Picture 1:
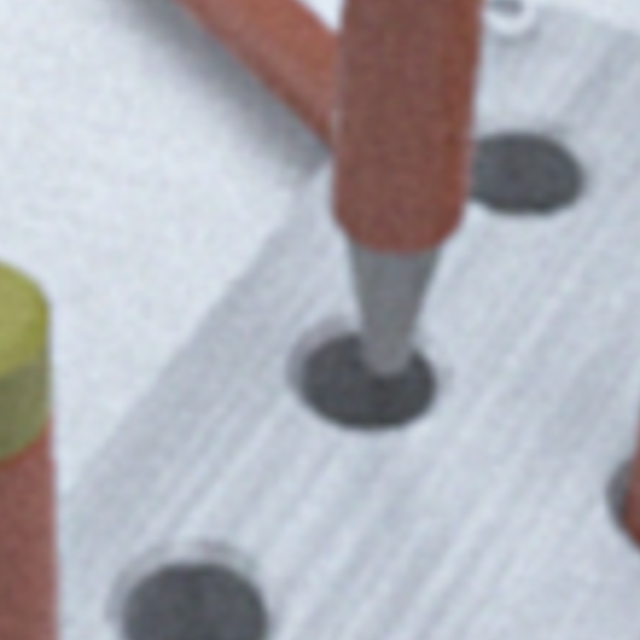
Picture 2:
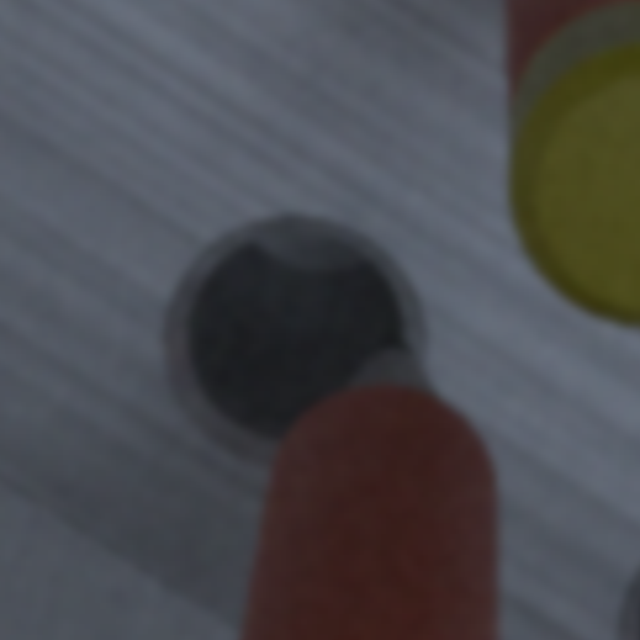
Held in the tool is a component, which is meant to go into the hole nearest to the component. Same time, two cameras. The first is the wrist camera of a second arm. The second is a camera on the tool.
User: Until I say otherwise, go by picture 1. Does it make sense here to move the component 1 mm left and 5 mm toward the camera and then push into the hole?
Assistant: Not yet. That move goes the wrong way. Move the component 1 mm left and 5 mm away from the camera. Then guide it straight in.
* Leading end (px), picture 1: (381, 408)
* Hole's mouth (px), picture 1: (369, 371)
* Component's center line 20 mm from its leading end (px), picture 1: (395, 230)
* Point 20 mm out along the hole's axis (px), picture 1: (381, 194)
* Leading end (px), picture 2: (396, 344)
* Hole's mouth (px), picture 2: (295, 343)
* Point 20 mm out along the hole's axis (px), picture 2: (271, 474)
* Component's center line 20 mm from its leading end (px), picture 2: (385, 476)
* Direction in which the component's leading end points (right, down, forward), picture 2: [-0.02, -0.14, 0.99]
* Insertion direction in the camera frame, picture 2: [-0.02, -0.14, 0.99]
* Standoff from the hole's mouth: 1 mm
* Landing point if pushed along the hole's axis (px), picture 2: (397, 337)
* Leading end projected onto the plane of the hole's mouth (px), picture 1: (381, 419)
